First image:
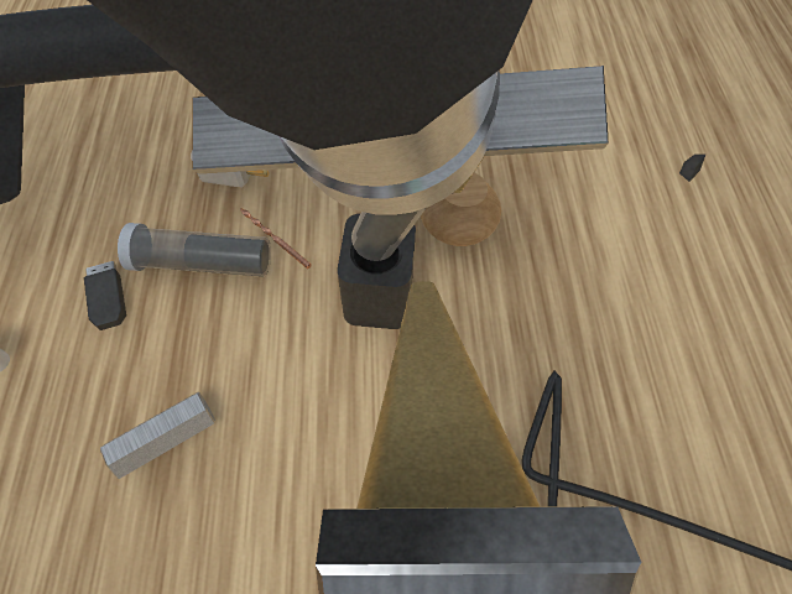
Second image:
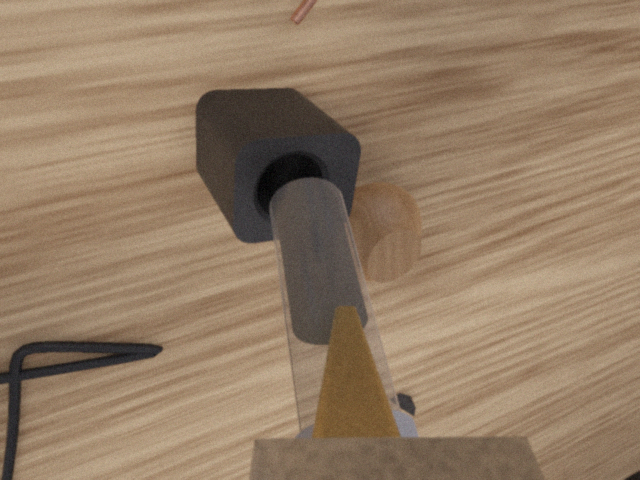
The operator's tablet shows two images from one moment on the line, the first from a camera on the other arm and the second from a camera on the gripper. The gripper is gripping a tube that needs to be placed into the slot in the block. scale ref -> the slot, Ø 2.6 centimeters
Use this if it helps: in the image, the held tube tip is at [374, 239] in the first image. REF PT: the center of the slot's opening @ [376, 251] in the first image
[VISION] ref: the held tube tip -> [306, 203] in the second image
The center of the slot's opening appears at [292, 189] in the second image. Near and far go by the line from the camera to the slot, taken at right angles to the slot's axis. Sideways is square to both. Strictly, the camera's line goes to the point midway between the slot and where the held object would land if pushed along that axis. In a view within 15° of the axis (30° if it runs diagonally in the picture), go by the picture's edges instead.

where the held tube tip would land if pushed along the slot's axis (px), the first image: [374, 252]
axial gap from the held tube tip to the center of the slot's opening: 12.5 mm
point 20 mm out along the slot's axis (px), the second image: [316, 216]
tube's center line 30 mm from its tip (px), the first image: [386, 219]

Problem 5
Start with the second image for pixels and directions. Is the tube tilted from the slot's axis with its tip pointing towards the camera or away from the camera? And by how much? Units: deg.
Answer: towards, 2°

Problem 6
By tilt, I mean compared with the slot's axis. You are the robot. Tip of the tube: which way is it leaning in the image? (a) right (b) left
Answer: a
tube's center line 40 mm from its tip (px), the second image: [325, 298]
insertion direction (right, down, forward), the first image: [-0.01, 0.50, 0.86]
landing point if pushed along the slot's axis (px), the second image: [291, 187]
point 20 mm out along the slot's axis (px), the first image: [375, 230]

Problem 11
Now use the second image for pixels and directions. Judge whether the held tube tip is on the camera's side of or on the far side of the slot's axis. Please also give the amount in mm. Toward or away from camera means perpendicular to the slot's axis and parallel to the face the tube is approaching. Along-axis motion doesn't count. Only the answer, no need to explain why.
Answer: camera's side, 1.0 mm

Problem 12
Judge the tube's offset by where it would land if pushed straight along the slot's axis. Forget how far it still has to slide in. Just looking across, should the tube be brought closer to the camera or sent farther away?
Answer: farther away

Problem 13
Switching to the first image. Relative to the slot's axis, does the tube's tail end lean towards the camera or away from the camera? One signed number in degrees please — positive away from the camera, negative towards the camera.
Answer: -16
